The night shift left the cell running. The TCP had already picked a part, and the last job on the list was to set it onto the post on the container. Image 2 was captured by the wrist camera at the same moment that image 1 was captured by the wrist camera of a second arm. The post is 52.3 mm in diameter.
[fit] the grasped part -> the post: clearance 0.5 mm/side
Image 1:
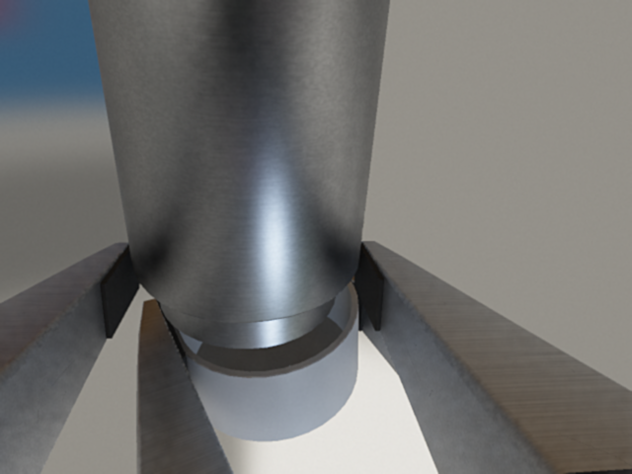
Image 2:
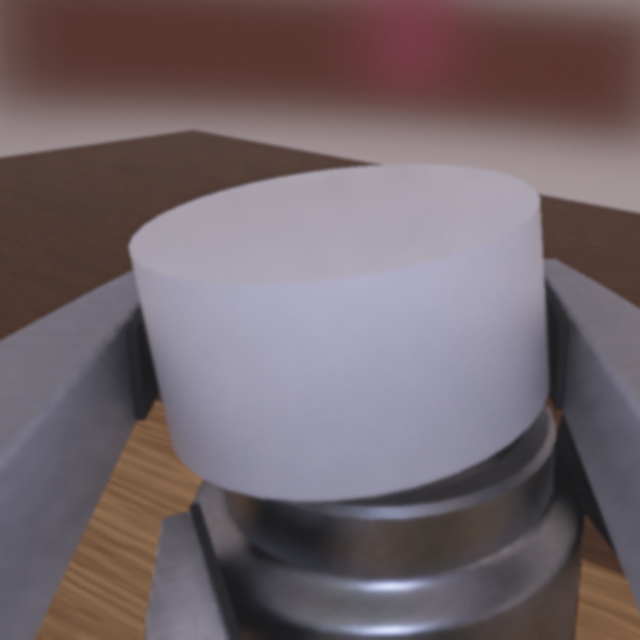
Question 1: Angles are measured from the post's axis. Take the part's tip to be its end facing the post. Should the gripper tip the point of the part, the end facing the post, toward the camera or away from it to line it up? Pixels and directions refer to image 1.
Away from it
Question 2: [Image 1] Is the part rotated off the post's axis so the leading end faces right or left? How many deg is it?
Left, 6 degrees
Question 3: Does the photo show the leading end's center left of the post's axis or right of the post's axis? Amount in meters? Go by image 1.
Right, 0.005 m
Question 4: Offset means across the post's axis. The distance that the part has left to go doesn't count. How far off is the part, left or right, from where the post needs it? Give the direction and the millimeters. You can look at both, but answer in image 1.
5 mm right
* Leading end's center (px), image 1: (265, 303)
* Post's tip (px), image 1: (249, 289)
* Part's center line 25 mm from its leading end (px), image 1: (273, 359)
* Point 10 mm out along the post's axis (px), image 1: (250, 314)
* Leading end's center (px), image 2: (364, 390)
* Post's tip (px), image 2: (391, 413)
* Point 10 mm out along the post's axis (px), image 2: (391, 355)
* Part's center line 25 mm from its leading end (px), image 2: (343, 235)
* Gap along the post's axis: 0.005 m
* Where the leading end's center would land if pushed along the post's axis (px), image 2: (364, 420)
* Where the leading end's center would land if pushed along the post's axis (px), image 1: (265, 289)
